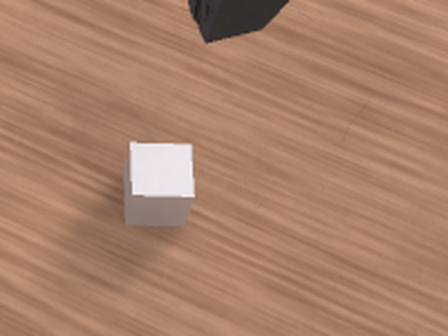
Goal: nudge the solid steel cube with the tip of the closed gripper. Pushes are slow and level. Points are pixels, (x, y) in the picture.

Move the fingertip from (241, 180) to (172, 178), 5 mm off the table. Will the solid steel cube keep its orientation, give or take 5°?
No.
